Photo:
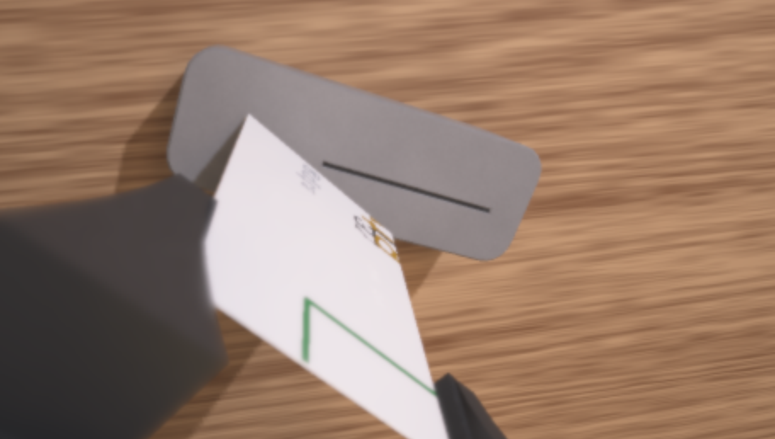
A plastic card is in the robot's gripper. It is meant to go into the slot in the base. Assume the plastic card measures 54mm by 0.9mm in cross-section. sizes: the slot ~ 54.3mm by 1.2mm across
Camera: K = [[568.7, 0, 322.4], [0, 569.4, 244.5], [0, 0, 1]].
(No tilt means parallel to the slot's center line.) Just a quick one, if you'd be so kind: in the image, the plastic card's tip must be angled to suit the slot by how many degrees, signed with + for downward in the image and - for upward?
+7°

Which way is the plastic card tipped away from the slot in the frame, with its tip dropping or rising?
rising

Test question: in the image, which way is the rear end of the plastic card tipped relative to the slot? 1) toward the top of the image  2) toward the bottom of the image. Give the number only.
2

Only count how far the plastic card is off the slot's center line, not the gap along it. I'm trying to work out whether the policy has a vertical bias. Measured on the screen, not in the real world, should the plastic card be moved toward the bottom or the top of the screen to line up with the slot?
Bottom

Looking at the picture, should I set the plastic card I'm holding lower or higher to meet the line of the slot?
lower

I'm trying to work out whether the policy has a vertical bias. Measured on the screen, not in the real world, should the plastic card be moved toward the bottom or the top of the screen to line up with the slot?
Bottom

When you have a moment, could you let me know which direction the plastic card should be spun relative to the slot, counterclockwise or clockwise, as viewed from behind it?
Counterclockwise

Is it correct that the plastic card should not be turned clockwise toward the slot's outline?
Yes

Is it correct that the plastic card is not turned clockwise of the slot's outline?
No

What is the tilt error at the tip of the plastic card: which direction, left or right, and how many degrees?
Right, 8°

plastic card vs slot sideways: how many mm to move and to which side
26 mm, right

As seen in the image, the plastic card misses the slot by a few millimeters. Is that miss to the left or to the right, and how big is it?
To the left, 26 mm
